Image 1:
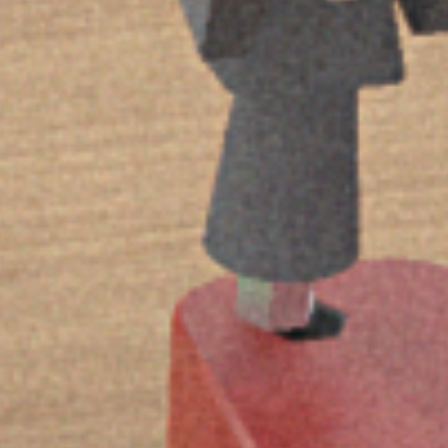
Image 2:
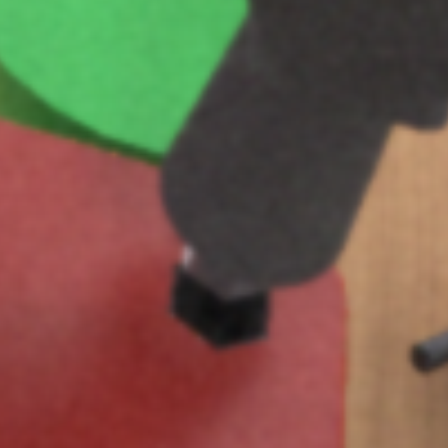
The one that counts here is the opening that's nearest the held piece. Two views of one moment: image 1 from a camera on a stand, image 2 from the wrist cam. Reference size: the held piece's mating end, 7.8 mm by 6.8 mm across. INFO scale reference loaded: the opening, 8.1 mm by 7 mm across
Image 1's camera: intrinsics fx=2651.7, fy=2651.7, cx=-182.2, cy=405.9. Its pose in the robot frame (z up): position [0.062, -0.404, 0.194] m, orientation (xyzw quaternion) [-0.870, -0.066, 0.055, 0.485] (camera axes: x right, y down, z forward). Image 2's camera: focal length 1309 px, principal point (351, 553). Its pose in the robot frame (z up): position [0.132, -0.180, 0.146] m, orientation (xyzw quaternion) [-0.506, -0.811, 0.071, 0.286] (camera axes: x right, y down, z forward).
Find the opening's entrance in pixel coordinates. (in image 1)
(302, 319)
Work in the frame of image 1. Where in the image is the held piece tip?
(274, 311)
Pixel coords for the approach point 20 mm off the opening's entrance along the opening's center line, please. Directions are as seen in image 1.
(316, 129)
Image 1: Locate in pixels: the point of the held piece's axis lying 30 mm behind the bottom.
(303, 21)
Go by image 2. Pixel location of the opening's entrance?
(221, 301)
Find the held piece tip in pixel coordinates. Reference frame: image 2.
(227, 260)
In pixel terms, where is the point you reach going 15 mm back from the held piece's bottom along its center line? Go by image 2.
(290, 129)
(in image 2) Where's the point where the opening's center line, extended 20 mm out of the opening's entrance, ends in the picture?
(317, 125)
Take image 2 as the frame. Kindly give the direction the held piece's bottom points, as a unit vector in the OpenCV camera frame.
[-0.36, 0.39, 0.84]
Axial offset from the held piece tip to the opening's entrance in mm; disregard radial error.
1 mm
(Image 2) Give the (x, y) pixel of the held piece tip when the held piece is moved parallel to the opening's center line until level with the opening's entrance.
(221, 270)
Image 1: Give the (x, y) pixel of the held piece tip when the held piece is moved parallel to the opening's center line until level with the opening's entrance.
(273, 323)
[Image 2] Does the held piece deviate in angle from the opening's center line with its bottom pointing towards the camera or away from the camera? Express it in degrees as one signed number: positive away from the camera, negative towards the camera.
2
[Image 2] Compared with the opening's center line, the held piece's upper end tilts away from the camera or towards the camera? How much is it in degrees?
towards, 2 deg
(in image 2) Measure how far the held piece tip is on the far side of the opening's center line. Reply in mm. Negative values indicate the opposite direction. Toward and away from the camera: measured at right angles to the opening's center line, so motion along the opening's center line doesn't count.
3
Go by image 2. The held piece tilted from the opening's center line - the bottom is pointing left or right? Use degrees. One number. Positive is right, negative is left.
1
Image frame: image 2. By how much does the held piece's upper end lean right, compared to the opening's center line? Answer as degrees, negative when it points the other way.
-1
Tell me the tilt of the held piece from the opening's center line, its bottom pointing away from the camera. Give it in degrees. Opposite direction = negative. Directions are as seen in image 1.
1
